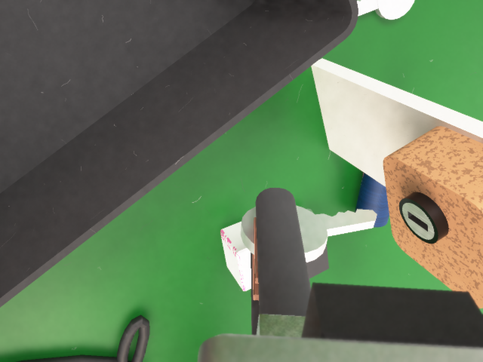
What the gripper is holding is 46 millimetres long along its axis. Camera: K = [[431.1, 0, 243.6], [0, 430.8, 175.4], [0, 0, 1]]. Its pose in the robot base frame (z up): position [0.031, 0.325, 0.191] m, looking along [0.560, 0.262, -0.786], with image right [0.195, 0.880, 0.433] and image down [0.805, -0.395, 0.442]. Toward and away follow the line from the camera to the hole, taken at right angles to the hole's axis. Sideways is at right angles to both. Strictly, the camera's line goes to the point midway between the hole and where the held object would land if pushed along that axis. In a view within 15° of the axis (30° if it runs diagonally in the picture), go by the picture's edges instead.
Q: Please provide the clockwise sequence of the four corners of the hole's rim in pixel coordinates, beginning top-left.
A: (407, 210), (427, 224), (428, 231), (408, 217)
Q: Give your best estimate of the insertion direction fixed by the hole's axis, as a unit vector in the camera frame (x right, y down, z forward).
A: [0.85, -0.48, 0.20]
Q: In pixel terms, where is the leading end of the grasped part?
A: (373, 215)
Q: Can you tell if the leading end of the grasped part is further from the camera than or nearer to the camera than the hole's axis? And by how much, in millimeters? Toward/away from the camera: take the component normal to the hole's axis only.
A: 4 mm nearer
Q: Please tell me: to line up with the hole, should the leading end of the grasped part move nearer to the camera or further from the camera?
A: further
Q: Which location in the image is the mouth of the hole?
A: (417, 221)
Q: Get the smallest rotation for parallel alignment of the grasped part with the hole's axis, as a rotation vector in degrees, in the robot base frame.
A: [-5, -1, 23]
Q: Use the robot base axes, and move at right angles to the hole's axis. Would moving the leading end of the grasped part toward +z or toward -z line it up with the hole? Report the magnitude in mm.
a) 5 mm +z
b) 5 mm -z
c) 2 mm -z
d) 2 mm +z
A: a
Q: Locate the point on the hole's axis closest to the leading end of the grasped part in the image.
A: (386, 241)
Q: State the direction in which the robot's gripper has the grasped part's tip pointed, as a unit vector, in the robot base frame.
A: [0.28, 0.96, 0.08]
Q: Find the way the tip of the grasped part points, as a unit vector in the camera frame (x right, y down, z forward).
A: [0.93, -0.12, 0.34]
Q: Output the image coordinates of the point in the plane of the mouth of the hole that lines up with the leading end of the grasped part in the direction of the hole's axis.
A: (406, 195)
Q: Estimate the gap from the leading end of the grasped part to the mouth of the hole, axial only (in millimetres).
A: 14
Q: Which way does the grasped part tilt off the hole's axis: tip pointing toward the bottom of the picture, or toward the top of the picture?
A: down
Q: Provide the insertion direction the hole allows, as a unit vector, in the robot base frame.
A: [-0.11, 0.99, 0.00]
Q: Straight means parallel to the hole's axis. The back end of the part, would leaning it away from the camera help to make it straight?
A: Yes
